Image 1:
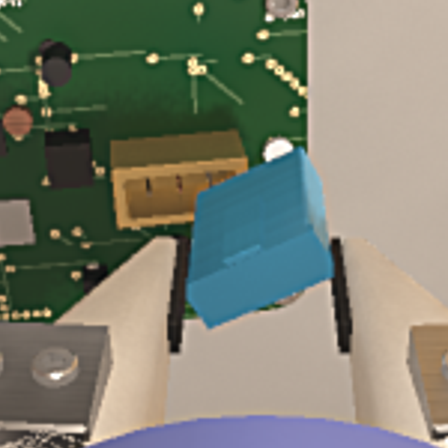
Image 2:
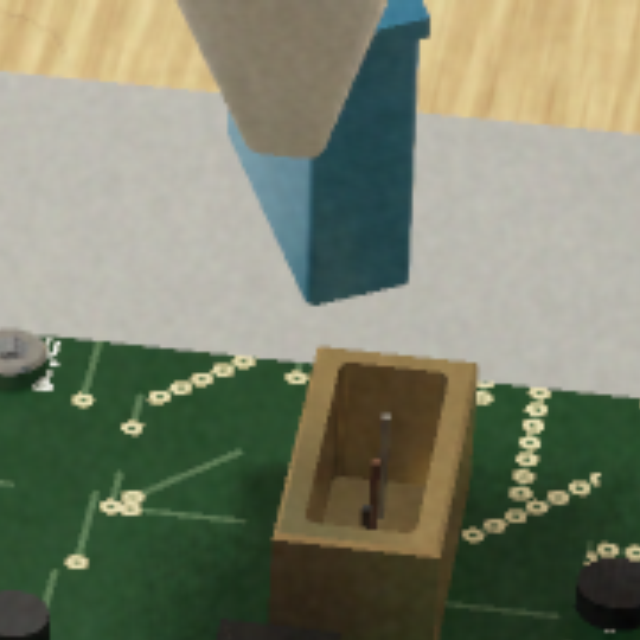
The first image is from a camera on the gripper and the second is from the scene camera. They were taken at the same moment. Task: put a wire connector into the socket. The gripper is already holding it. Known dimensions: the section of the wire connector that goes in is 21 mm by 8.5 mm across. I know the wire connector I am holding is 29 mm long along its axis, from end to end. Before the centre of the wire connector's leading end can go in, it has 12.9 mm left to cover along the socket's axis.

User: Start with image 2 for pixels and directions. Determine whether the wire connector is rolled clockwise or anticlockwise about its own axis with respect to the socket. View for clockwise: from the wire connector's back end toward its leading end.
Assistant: anticlockwise
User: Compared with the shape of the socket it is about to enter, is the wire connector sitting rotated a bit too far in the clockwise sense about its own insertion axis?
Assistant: No
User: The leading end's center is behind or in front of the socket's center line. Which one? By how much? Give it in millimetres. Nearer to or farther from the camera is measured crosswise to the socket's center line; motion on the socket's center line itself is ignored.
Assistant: behind, 13.5 mm
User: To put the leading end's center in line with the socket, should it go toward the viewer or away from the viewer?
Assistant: toward
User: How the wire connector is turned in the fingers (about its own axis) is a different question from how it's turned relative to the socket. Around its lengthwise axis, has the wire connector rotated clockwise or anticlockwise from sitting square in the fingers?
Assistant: anticlockwise
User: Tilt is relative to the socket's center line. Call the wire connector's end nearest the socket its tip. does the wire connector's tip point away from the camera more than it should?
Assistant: yes
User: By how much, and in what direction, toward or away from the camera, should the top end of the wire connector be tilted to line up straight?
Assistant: 10° away from the camera
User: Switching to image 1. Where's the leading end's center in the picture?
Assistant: [258, 188]
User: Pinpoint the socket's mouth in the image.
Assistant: [181, 194]
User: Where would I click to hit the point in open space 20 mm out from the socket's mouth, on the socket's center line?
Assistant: [192, 251]
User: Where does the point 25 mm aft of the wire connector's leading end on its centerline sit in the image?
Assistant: [259, 268]
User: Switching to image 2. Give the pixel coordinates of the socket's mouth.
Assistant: [377, 446]
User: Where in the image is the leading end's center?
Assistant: [317, 207]
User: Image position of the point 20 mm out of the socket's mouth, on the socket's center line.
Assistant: [391, 236]
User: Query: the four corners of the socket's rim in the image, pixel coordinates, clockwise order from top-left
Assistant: [340, 361], [449, 373], [416, 534], [303, 522]
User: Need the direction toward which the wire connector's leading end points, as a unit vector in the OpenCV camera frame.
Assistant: [0.07, 0.61, 0.79]
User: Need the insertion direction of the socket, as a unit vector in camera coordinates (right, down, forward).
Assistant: [0.03, 0.74, 0.68]
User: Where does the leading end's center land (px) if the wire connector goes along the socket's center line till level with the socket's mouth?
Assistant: [310, 341]
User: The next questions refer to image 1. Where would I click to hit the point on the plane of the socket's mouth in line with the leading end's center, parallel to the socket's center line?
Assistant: [247, 155]
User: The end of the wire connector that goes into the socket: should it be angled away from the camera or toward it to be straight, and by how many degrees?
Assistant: Toward the camera, 2°
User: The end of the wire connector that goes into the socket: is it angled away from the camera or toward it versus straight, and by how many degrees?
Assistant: Away from the camera, 2°
